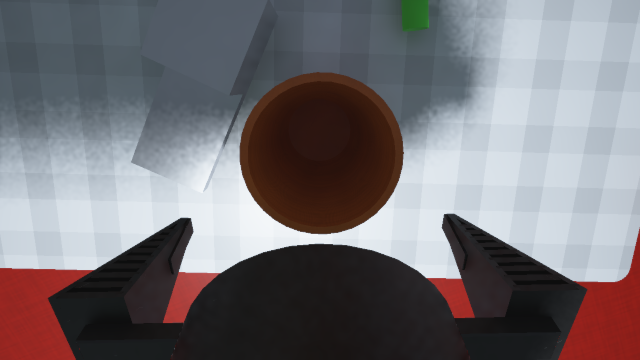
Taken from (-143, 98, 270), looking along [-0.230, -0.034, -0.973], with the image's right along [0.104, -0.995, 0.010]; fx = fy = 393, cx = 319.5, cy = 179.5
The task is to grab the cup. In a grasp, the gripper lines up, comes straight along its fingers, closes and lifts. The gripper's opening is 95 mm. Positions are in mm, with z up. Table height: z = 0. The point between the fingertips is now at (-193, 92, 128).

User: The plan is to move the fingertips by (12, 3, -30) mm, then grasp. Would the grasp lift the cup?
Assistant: Yes

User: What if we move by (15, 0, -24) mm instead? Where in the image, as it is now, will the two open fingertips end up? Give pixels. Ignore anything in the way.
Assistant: (210, 172) and (430, 169)

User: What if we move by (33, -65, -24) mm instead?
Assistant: (365, 146) and (587, 143)

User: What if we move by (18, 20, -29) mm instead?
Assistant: (168, 159) and (384, 156)

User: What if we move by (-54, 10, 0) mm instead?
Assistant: (164, 345) and (395, 341)

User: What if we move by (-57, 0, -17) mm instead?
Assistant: (200, 329) and (409, 325)

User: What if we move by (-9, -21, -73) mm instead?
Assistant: (267, 198) and (435, 195)
